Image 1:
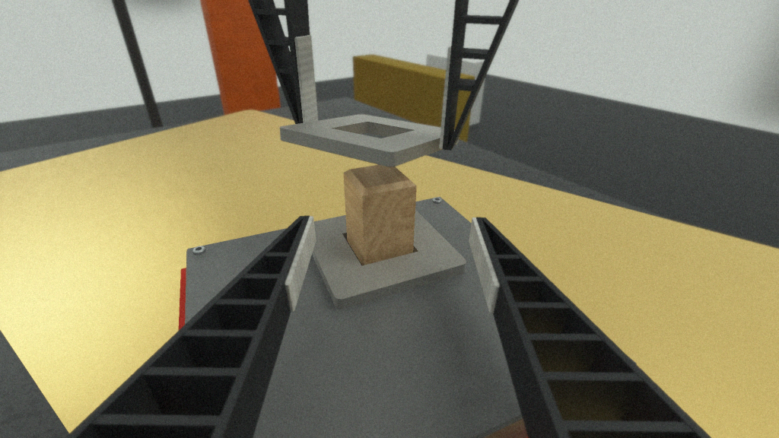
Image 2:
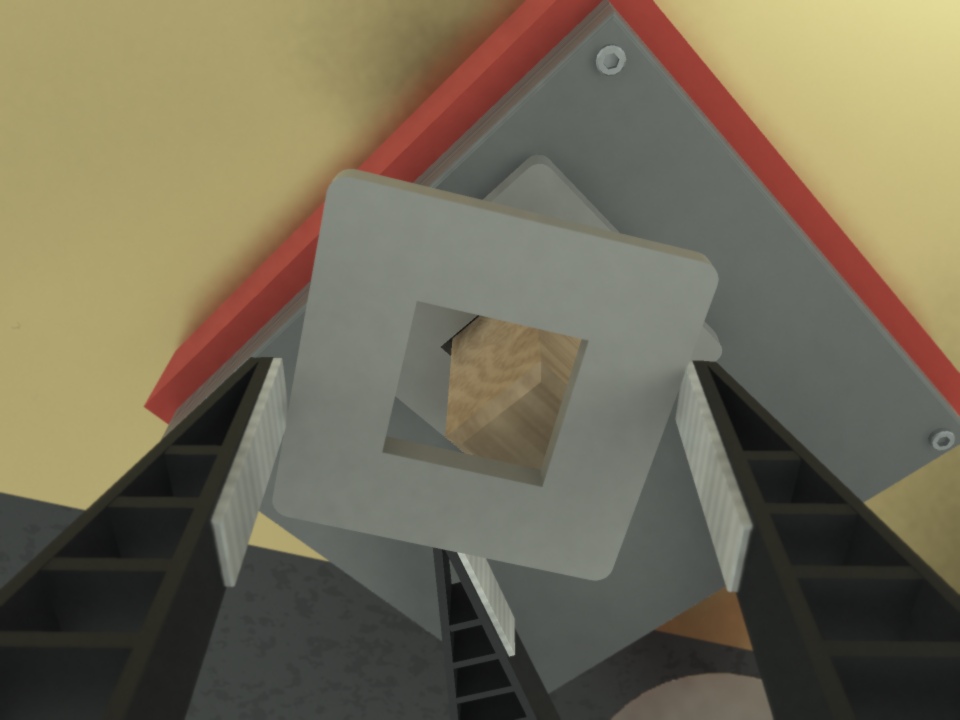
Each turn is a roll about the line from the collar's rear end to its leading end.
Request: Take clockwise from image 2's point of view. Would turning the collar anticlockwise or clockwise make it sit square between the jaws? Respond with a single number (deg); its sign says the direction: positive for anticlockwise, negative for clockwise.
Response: 13
